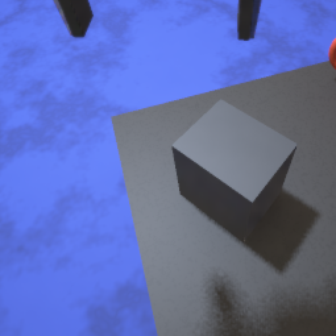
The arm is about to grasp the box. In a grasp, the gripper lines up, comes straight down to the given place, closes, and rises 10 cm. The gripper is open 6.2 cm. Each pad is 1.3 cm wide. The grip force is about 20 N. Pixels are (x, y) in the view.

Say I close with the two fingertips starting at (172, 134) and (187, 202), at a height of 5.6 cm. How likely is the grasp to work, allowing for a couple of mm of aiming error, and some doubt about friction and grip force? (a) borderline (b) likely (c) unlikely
c
